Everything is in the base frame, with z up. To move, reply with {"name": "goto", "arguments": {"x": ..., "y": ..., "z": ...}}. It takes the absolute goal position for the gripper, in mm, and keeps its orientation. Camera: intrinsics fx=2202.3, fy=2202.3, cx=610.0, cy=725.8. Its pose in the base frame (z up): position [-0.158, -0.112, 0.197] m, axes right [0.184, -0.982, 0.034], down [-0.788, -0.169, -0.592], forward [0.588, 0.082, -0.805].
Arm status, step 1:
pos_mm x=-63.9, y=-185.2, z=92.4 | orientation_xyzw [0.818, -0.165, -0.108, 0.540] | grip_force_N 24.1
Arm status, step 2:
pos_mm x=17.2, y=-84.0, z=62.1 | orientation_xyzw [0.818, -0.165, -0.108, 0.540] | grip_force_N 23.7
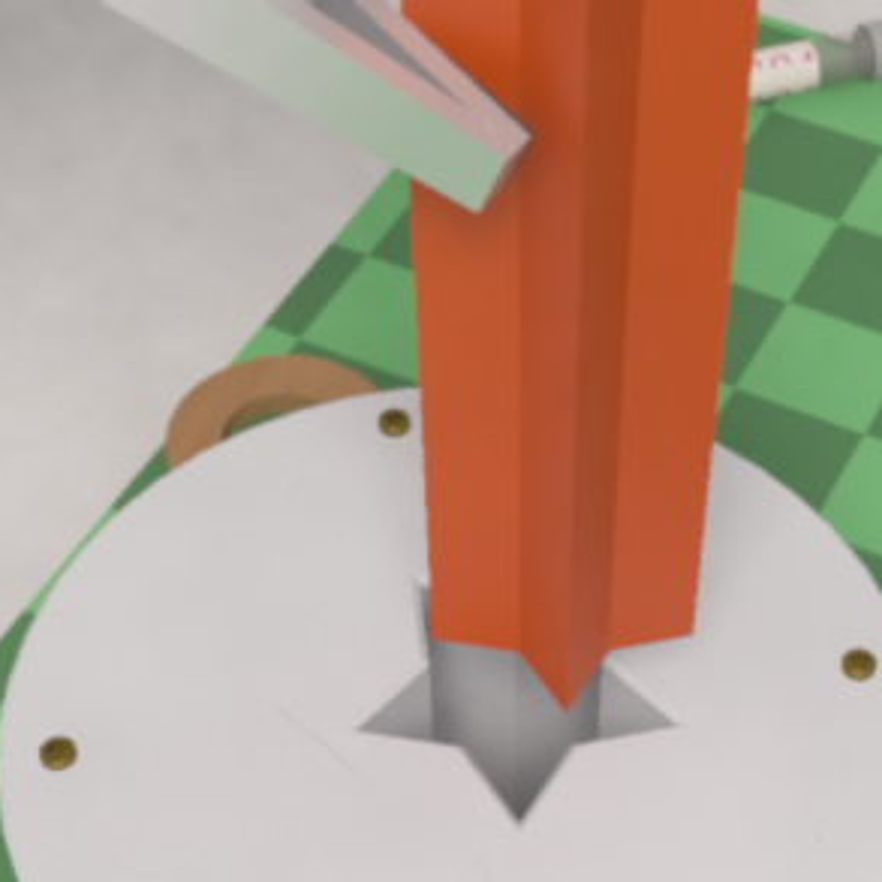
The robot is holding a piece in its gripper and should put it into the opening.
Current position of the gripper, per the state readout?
x=17.2, y=-84.0, z=62.1
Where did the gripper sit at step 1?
x=-63.9, y=-185.2, z=92.4
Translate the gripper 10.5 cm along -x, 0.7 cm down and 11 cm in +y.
{"name": "goto", "arguments": {"x": -87.8, "y": 26.0, "z": 55.1}}
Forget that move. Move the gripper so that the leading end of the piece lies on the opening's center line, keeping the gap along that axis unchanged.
{"name": "goto", "arguments": {"x": 11.0, "y": -79.5, "z": 62.1}}
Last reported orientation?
[0.818, -0.165, -0.108, 0.540]
